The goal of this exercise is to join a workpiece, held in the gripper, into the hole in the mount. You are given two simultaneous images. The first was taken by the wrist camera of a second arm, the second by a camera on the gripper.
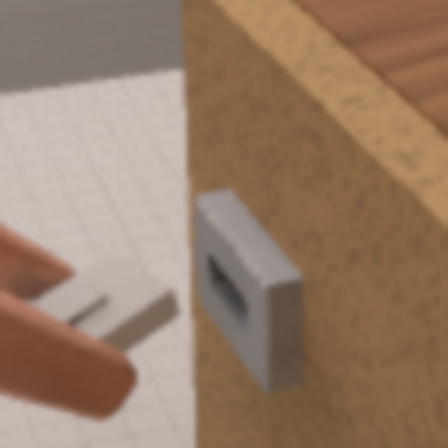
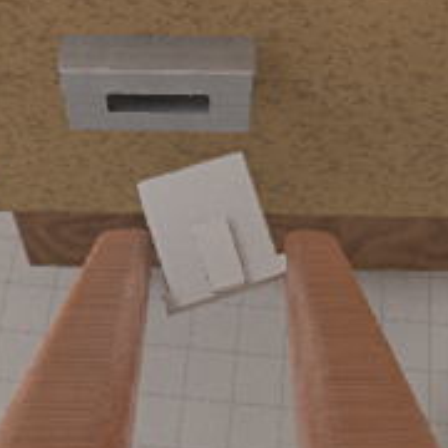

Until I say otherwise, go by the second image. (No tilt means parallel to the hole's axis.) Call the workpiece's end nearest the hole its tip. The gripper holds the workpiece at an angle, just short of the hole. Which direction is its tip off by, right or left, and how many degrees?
Left, 19 degrees
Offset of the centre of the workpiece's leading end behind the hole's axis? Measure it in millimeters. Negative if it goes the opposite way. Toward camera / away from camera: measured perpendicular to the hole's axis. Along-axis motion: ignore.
-7.6
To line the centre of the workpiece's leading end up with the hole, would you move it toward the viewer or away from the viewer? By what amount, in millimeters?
7.6 mm away
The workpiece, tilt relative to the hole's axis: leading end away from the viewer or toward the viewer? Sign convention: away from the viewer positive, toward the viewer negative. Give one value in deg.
-11
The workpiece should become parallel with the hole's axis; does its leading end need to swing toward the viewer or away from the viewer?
Away
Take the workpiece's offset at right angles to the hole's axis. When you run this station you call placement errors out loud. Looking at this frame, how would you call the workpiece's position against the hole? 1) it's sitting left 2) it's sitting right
2
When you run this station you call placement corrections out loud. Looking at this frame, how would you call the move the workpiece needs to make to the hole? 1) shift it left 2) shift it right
1
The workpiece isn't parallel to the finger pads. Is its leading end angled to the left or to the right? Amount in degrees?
19° left
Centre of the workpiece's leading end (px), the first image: [145, 282]
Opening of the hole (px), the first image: [228, 292]
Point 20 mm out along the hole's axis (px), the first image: [84, 324]
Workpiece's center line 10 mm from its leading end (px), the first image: [84, 323]
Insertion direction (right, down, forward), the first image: [0.95, -0.17, 0.27]
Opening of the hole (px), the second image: [158, 103]
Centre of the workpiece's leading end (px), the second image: [189, 170]
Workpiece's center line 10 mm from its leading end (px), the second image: [215, 251]
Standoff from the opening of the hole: 12.9 mm
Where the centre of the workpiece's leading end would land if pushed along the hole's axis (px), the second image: [193, 76]
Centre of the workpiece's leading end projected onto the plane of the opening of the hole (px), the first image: [240, 261]
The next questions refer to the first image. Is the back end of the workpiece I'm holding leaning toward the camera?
Yes.
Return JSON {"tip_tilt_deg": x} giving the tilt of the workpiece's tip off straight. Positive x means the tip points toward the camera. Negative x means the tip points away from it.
{"tip_tilt_deg": -10}
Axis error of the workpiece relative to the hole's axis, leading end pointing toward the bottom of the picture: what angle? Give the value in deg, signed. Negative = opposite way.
-20
